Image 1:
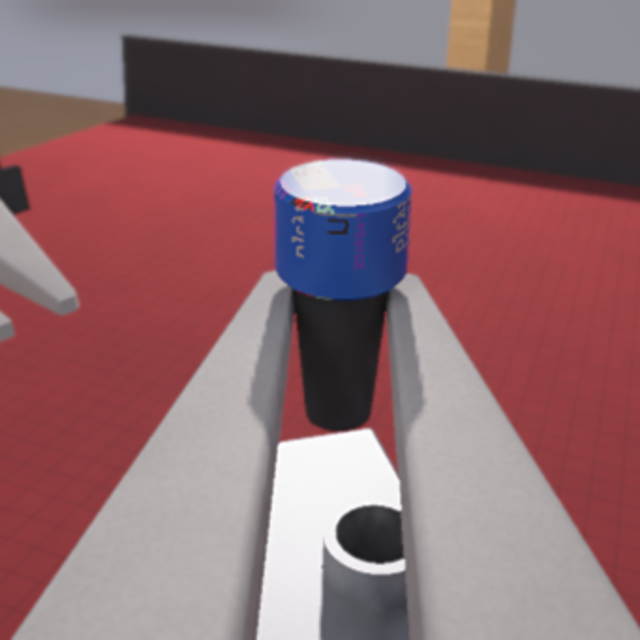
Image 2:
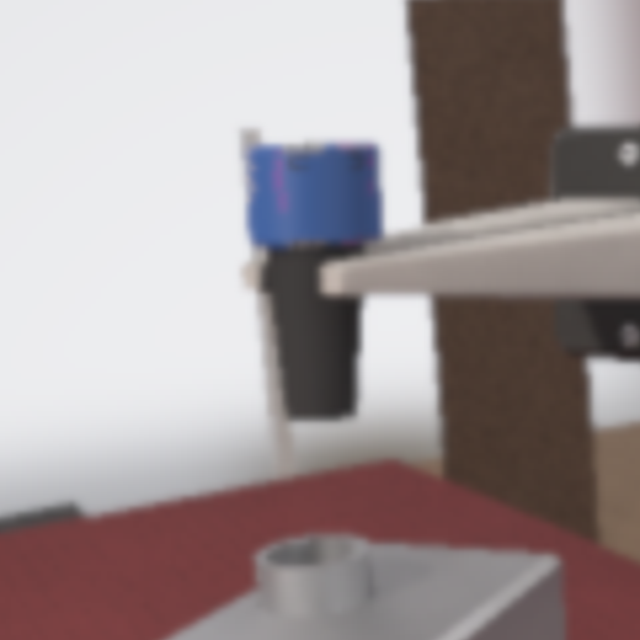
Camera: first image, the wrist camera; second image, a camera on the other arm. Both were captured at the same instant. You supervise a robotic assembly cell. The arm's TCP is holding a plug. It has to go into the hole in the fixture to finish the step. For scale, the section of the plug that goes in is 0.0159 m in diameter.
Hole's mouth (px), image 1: (376, 532)
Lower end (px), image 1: (338, 410)
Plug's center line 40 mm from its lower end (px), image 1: (342, 209)
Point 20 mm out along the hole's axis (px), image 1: (383, 443)
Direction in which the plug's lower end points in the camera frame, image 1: [-0.03, 0.93, 0.38]
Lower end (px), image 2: (321, 415)
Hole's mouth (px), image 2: (312, 552)
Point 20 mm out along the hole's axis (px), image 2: (300, 441)
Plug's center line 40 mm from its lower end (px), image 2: (313, 174)
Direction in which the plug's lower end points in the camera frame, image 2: [0.02, 0.96, 0.28]
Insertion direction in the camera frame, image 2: [0.08, 0.95, 0.31]
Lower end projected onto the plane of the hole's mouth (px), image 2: (336, 562)
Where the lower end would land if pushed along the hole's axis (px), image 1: (332, 524)
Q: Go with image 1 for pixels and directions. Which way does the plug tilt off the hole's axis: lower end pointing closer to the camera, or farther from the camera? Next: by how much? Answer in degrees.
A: Farther, 3.6°
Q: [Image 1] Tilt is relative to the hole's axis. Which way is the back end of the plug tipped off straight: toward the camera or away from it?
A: The back end is tipped toward the camera.
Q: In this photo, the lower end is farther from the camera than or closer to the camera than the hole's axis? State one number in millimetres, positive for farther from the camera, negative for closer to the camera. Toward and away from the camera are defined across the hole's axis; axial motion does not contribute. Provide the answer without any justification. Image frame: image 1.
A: 1.4
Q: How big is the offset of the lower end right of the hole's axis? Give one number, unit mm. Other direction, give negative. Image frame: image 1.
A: -8.5
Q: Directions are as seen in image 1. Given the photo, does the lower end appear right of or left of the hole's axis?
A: Left
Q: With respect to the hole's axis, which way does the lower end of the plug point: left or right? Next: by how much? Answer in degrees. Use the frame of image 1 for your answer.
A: Right, 1.2°
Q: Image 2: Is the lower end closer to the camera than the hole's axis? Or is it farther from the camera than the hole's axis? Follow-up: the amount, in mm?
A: Closer, 7.6 mm
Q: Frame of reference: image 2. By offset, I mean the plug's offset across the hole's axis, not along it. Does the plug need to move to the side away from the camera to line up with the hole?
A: Yes
